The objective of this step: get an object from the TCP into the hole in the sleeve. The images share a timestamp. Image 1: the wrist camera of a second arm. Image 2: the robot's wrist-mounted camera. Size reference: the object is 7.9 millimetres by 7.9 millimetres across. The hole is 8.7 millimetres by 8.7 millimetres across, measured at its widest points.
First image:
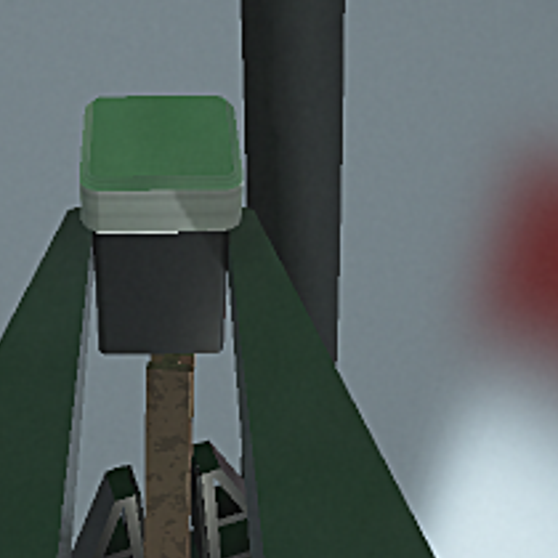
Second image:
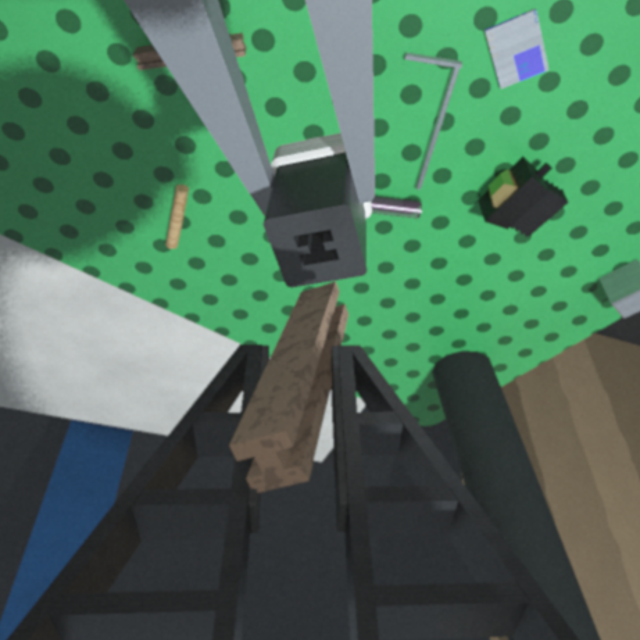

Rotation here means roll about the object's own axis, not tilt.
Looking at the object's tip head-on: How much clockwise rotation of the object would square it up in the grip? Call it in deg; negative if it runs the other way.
-22.9

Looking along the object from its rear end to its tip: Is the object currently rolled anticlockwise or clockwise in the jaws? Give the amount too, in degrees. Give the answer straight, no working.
22.9 degrees anticlockwise

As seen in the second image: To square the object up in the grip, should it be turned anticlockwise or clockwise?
Clockwise
